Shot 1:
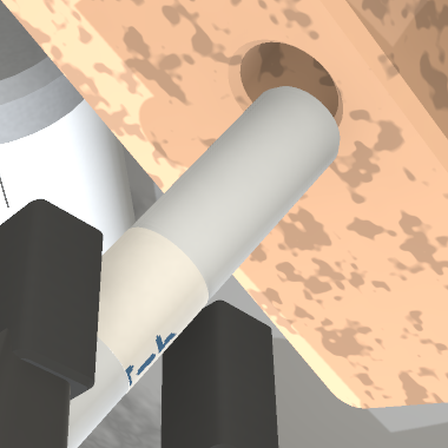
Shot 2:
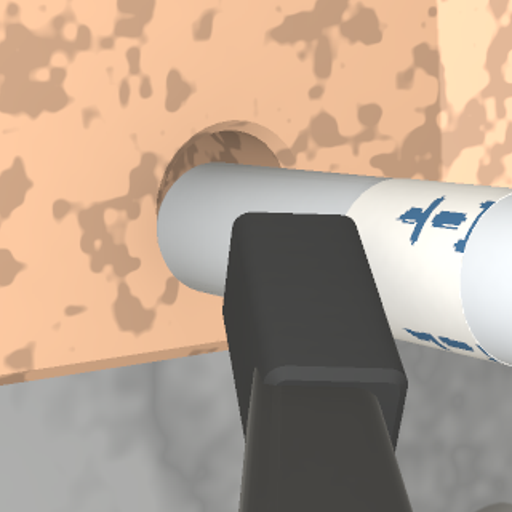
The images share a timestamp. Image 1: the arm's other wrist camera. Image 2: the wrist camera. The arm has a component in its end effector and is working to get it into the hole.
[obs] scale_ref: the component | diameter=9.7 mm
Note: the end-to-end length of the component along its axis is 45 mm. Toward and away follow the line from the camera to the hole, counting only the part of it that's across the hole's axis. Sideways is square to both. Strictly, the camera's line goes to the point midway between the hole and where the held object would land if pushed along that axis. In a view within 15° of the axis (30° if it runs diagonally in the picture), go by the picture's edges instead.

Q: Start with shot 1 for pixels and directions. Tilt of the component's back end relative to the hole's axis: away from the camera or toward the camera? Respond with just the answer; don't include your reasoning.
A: Away

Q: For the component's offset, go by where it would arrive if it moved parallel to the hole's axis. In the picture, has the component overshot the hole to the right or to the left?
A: It has overshot to the right.

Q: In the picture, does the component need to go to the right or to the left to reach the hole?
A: It needs to go to the left.

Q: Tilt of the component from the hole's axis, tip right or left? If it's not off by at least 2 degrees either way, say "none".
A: Right

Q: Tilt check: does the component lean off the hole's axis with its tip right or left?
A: Right
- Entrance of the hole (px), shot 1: (284, 92)
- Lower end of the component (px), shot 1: (302, 122)
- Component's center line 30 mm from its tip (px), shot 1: (110, 326)
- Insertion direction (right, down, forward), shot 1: [0.52, -0.66, 0.54]
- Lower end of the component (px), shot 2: (207, 226)
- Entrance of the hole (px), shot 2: (230, 202)
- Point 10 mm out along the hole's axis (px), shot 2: (301, 231)
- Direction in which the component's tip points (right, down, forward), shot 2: [-0.45, 0.00, 0.89]
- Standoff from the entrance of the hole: 2 mm
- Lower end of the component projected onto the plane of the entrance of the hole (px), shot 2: (196, 221)
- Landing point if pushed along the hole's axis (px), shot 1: (309, 112)

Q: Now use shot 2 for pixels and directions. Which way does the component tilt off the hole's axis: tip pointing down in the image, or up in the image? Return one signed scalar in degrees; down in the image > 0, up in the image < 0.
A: 8
